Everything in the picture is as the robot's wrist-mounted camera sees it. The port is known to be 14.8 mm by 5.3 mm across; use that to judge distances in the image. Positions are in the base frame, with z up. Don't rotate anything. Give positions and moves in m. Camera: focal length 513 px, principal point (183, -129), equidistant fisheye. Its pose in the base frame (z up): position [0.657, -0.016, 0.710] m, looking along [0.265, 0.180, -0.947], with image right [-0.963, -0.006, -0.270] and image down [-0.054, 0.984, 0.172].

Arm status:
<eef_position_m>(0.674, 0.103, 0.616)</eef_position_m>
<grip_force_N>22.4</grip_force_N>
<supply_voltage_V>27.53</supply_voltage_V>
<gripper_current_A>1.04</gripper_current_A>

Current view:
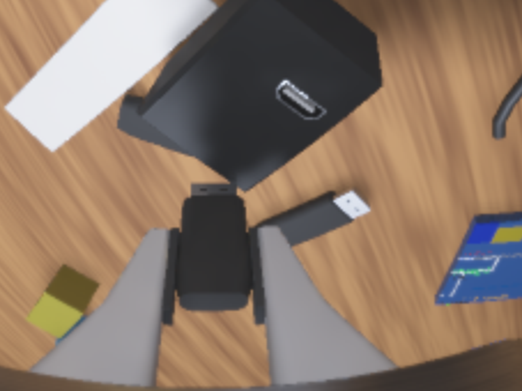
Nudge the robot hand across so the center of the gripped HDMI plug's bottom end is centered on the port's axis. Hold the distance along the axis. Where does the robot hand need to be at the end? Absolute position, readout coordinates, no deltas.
(0.652, 0.068, 0.616)
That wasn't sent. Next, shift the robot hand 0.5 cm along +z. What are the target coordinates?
(0.674, 0.103, 0.621)
